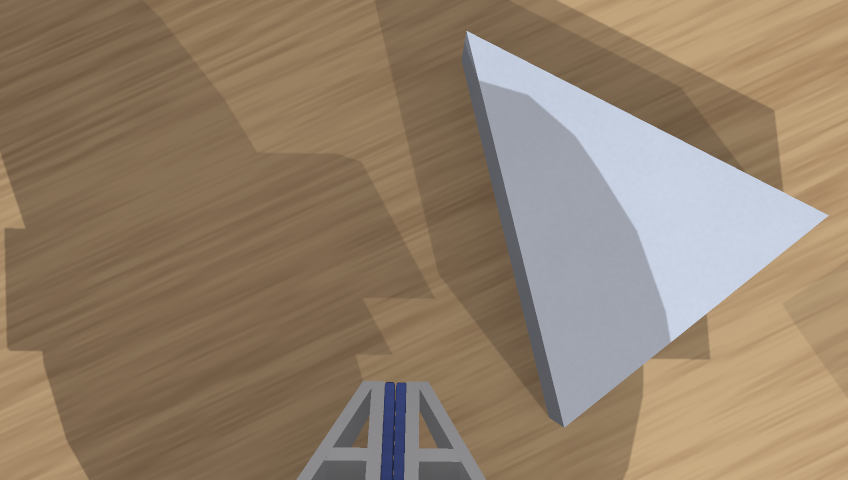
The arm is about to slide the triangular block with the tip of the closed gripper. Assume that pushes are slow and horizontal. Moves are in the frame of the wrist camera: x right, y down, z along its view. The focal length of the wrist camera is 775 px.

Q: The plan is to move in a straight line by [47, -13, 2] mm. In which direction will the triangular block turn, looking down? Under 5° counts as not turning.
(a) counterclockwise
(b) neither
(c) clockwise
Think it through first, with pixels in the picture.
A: The push goes from [395, 391] to [661, 317].
In the picture, it goes mostly right.
The center of mass is at [608, 226].
The push's line passes below the center of mass.
Pushing right, below the center of mass, turns it counterclockwise.
Answer: a

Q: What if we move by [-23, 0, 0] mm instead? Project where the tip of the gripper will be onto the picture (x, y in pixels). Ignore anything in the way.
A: [264, 391]
